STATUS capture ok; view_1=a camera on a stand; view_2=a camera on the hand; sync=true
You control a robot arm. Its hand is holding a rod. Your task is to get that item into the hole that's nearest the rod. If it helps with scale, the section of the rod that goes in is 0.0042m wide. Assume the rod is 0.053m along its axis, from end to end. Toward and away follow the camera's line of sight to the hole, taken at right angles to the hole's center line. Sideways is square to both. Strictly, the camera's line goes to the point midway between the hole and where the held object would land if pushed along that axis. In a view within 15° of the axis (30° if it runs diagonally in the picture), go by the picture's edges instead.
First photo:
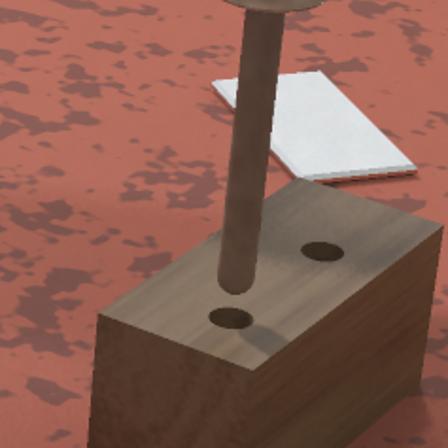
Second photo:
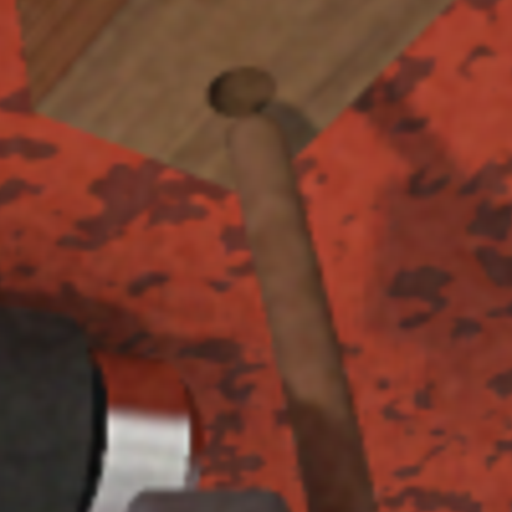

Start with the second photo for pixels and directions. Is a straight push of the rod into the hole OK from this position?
Yes. It's lined up and straight, so slide it straight in.
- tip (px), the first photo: x=234, y=292
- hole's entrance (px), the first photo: x=231, y=318
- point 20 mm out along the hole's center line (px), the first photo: x=248, y=154
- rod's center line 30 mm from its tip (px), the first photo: x=262, y=39
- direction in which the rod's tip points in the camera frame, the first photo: [-0.05, 0.85, 0.53]
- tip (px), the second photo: x=250, y=121
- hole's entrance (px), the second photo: x=241, y=92
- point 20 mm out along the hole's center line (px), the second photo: x=296, y=317
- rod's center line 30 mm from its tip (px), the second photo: x=338, y=490
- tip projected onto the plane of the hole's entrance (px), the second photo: x=242, y=89
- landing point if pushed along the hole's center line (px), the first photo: x=231, y=317
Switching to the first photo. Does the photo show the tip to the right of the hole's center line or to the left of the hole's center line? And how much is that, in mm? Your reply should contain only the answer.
0.0 mm
